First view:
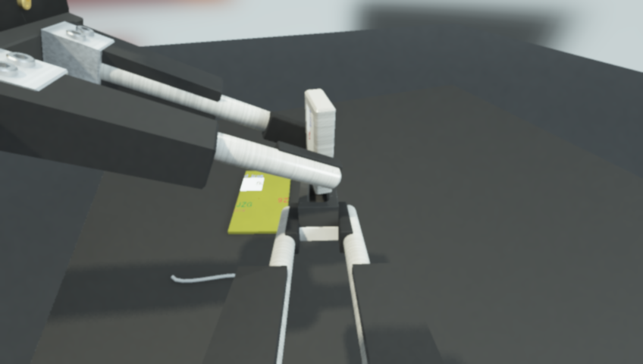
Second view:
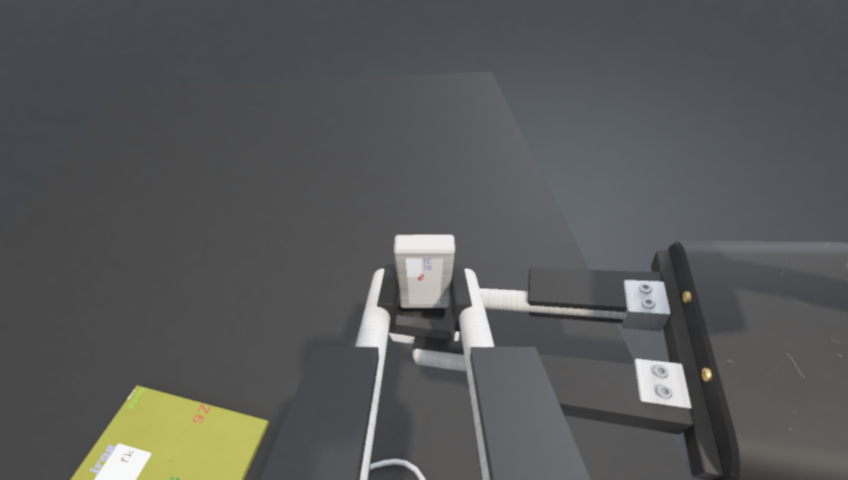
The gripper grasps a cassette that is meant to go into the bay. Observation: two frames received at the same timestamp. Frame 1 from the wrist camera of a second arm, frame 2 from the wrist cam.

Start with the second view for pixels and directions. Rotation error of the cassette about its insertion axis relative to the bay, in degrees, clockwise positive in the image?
-13
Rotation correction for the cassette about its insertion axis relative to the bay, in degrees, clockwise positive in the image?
+13
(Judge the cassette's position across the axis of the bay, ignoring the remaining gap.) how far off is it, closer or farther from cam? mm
closer, 1.2 mm
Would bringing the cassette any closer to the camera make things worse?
Yes
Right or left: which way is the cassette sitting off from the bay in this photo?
right
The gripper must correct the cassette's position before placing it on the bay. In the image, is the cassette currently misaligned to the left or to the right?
To the right
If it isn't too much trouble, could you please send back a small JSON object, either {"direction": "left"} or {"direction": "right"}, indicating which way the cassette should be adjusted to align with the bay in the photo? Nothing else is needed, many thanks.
{"direction": "left"}
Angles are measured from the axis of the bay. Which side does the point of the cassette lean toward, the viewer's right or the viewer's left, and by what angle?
The viewer's left, 9°
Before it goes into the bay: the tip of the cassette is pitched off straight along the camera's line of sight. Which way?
Away from the lens
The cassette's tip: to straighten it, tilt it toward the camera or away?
Toward, by 4°.
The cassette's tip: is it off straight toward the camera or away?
Away, by 4°.
